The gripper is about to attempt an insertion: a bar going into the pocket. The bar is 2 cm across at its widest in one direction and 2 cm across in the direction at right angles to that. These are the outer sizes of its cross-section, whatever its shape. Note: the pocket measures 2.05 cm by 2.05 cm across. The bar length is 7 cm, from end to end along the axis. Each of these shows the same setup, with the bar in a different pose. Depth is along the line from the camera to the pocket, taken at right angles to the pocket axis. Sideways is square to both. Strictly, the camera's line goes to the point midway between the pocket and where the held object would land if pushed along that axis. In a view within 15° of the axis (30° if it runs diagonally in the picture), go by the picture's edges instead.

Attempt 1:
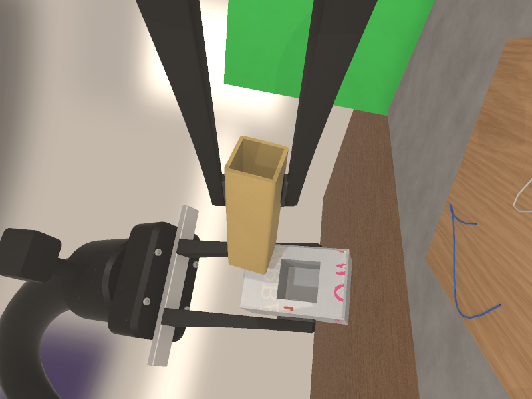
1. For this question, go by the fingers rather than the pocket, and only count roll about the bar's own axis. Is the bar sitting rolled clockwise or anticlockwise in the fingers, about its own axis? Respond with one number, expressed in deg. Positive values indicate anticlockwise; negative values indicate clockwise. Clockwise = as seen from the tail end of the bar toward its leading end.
-18

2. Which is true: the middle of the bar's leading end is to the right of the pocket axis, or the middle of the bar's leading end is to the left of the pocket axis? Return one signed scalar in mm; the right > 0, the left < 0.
-22.4

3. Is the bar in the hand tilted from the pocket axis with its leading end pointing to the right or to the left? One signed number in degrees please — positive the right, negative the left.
-17

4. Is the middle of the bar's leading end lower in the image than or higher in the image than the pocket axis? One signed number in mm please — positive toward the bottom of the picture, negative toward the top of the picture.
-13.6

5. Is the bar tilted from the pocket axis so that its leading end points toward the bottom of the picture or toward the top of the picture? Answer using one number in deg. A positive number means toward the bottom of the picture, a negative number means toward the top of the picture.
+16

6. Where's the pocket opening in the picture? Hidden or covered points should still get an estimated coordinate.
(298, 280)

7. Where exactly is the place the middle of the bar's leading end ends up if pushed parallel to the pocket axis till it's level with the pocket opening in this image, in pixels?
(256, 256)

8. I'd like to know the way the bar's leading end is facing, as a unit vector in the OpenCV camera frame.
[-0.05, 0.62, 0.78]

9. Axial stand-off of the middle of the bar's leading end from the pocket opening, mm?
Hard to tell from nearly end-on: probably 2 to 23 mm. A look from the side would help.

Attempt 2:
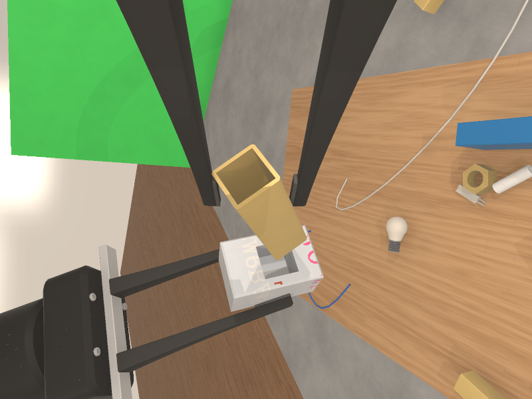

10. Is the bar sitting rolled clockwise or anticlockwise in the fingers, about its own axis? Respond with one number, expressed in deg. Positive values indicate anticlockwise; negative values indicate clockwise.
+32

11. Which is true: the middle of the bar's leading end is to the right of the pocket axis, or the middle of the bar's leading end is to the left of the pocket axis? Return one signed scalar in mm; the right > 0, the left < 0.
-2.4

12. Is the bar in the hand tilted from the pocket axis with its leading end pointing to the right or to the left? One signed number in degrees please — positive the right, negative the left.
+17

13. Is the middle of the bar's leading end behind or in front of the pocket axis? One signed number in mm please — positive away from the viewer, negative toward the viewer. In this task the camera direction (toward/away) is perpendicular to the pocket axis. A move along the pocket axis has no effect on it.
+1.7

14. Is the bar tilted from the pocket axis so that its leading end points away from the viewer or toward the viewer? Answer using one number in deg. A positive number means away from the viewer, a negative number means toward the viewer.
+14

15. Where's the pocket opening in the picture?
(277, 258)

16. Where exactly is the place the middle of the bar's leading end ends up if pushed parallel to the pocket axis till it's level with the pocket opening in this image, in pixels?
(274, 254)

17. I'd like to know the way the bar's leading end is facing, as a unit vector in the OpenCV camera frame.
[0.23, 0.40, 0.89]

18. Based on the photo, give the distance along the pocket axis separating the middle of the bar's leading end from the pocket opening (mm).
26.9

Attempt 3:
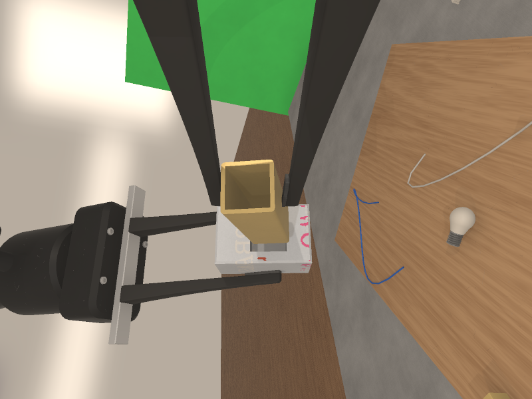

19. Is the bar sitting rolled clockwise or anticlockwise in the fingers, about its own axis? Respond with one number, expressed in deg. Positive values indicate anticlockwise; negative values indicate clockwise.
+1

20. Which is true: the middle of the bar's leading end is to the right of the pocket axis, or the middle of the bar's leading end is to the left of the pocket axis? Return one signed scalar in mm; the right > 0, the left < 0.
+1.5

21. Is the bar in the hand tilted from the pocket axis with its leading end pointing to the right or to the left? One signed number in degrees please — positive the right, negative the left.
+6

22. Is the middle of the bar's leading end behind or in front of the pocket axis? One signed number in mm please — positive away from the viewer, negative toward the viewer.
+0.9

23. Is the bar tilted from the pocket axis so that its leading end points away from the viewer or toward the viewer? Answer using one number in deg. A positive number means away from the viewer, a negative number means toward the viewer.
+6

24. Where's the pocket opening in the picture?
(268, 233)

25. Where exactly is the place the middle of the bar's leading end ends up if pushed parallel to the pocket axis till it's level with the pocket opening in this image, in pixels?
(270, 232)

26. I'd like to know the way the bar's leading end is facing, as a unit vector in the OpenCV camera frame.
[0.13, 0.26, 0.96]

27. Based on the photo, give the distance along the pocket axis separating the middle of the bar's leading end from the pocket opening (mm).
13.1

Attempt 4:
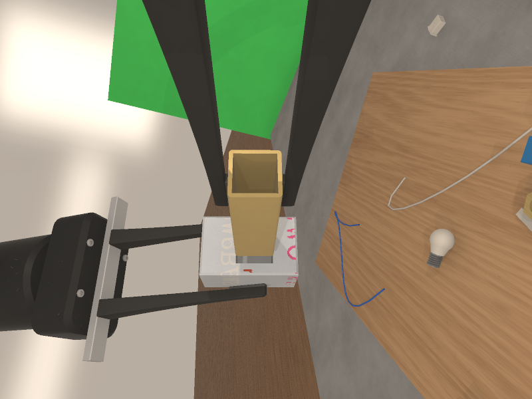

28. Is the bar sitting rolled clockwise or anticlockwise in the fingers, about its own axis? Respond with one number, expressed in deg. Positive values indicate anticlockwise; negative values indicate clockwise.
0

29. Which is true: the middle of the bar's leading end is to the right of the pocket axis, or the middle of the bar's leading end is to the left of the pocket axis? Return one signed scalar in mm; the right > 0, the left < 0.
0.0

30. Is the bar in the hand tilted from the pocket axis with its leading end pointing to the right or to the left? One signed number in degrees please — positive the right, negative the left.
0

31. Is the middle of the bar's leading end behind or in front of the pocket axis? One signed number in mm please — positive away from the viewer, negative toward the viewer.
0.0

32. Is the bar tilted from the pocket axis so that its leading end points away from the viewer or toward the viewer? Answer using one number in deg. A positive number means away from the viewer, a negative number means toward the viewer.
0

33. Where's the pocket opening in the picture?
(254, 245)

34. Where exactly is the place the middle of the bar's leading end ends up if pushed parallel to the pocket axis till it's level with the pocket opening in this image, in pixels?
(254, 245)

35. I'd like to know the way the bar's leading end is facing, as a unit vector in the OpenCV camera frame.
[-0.03, 0.43, 0.90]

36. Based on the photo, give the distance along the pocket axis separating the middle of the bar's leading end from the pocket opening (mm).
12.8

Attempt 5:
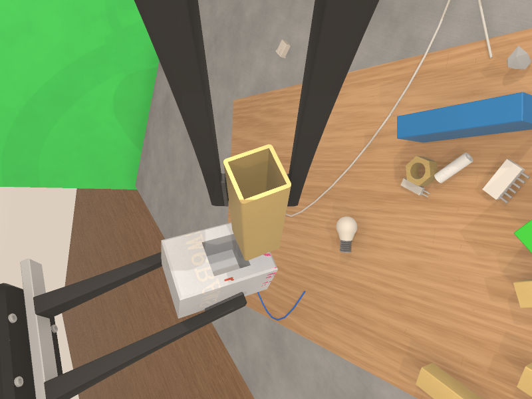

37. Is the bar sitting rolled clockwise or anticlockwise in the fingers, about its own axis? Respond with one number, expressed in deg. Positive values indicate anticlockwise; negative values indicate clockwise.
+22

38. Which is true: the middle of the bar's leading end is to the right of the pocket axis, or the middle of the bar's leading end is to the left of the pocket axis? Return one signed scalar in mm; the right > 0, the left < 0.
+12.3

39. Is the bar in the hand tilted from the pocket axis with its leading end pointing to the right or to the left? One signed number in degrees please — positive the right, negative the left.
+7

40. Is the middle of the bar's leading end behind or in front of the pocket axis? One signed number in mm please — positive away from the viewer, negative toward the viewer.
+9.6

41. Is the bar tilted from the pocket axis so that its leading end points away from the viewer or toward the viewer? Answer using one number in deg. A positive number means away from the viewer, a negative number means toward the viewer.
+11

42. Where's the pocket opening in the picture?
(226, 253)

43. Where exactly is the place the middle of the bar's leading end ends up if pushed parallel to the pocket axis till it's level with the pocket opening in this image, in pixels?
(252, 245)

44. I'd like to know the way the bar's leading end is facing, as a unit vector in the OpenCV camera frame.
[-0.03, 0.43, 0.90]

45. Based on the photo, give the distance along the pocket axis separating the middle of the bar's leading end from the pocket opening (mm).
9.3

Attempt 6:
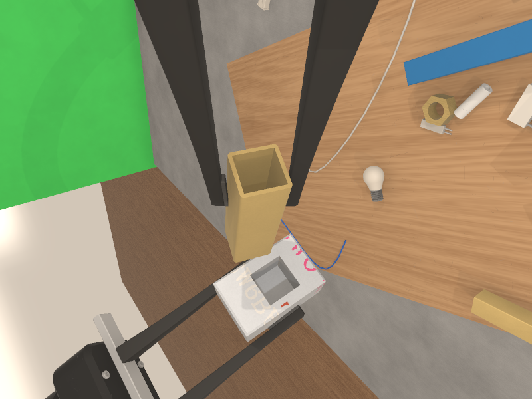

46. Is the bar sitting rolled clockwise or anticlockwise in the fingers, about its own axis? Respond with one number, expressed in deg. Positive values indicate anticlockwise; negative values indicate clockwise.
+17

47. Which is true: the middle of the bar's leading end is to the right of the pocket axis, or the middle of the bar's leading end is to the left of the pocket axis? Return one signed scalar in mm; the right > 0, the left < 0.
-16.3

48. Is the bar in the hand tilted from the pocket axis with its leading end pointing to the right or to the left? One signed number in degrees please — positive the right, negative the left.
-4

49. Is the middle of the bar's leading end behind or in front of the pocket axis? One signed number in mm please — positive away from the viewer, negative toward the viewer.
+13.9

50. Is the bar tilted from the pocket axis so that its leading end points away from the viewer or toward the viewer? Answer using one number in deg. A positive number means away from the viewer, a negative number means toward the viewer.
-3

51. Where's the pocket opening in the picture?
(275, 279)

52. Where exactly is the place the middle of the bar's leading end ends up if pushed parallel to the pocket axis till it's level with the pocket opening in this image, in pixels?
(248, 254)

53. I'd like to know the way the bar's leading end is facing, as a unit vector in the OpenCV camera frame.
[-0.10, 0.47, 0.88]

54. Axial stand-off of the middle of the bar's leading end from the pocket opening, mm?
Hard to tell from nearly end-on: probably 17 to 41 mm. A look from the side would help.
